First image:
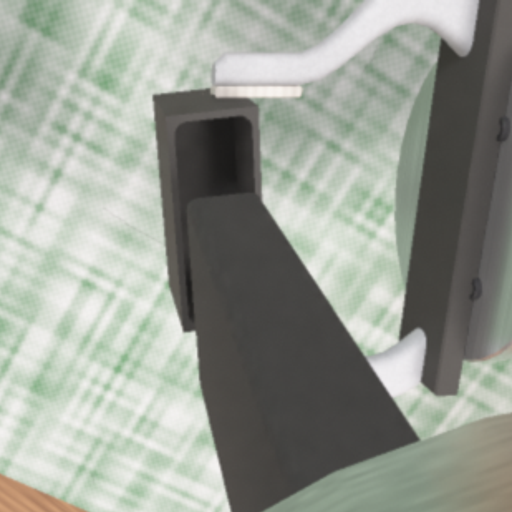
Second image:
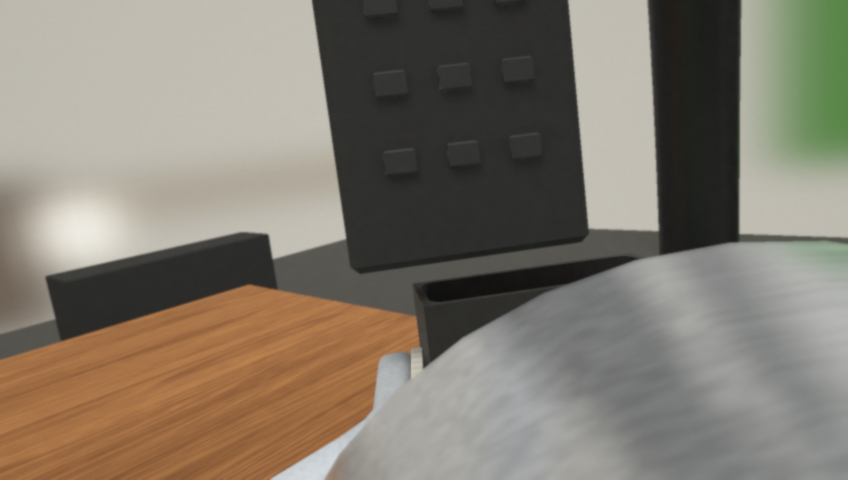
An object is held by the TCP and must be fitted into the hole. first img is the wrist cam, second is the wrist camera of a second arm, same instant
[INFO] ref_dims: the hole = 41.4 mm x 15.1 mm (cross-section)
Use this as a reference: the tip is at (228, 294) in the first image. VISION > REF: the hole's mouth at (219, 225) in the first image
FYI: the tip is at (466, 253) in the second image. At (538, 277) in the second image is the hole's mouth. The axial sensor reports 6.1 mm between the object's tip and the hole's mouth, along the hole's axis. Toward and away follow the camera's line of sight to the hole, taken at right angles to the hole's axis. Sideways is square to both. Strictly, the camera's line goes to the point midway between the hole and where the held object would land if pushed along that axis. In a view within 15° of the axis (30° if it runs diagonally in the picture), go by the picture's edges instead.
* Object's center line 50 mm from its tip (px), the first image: (271, 405)
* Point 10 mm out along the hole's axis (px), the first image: (226, 238)
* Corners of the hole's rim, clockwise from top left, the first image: (173, 123), (252, 114), (260, 317), (189, 326)
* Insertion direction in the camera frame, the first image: [-0.06, -0.43, 0.90]
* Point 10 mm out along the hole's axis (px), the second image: (533, 222)
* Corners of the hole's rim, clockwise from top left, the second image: (420, 284), (627, 254), (669, 269), (430, 303)
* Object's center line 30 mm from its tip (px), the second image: (446, 78)
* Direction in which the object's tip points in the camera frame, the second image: [0.13, 0.98, 0.13]
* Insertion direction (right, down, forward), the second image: [0.12, 0.98, 0.15]
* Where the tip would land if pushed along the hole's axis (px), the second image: (470, 286)
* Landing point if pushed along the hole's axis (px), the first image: (223, 285)
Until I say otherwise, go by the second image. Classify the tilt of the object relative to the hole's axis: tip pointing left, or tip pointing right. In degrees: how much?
Right, 1°
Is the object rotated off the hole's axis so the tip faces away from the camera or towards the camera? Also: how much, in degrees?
Towards, 1°
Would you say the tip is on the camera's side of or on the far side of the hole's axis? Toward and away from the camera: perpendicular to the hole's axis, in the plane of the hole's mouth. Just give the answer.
Camera's side
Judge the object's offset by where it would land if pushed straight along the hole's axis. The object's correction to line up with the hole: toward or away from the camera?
Away
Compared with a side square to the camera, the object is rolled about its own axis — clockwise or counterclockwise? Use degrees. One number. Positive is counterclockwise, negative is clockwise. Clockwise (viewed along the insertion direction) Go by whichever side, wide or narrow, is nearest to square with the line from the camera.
10
